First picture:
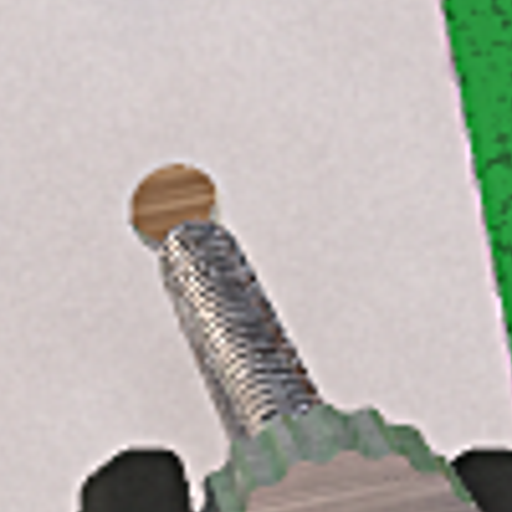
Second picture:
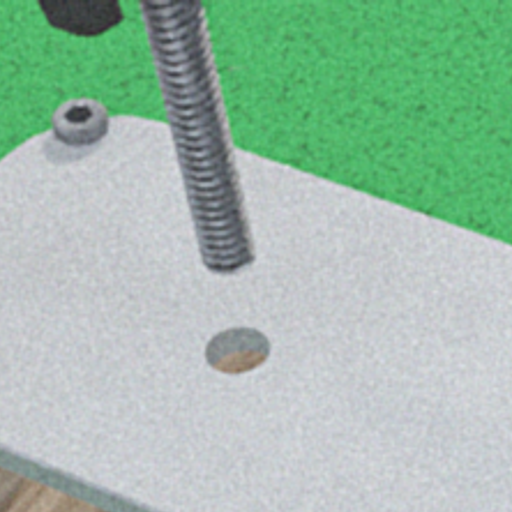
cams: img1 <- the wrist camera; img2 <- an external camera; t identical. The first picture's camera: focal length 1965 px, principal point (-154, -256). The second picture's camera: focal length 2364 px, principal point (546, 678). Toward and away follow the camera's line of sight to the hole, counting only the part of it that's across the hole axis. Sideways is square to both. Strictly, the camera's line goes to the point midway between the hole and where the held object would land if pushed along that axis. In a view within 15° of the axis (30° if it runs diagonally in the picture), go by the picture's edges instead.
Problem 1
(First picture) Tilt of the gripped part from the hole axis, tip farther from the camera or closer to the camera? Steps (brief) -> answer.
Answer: Tip at (198, 257)
30 mm back along its center line: (292, 458)
If it were straight, that would be at (294, 441)
The difference has a component of 14.6 px farther from the camera
At about 17.39 px/mm, that's 14.6 / 17.39 = 0.8 mm
Its back end leans asin(0.8 / 30) = 2° that way, so its tip points closer to the camera
So: Closer
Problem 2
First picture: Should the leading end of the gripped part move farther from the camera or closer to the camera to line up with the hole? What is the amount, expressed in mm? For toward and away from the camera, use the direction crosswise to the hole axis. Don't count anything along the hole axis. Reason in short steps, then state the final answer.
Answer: The first picture: tip at (198, 257), hole at (176, 210)
The second picture: tip at (229, 258), hole at (237, 350)
Let g be the gap along the axis, d the offset away from the first picture's camera, and s the offset to the right in the first picture
s ≈ -0.2 mm
In the first picture it looks 3.5 mm out along the axis: 0.35 g + 0.94 d = 3.5
In the second picture it looks 9.5 mm out along the axis: 0.72 g + 0.32 d - 0.62 s = 9.5
Solving: g = 13.6 mm, d = -1.3 mm
So: 1.3 mm farther
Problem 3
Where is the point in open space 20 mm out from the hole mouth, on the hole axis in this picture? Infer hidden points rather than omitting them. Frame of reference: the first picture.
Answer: (226, 304)
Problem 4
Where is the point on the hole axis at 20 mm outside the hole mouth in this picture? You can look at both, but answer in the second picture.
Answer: (207, 210)
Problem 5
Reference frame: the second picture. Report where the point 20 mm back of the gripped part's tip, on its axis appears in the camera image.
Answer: (193, 103)
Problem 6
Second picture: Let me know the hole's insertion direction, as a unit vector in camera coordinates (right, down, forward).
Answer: [0.05, 0.61, 0.79]
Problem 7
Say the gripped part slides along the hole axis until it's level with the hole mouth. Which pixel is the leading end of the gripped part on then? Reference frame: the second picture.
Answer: (249, 350)
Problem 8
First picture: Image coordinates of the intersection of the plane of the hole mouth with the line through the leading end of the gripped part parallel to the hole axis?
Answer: (167, 197)
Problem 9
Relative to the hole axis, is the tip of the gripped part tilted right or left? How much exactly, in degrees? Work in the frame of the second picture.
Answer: 1 degree right
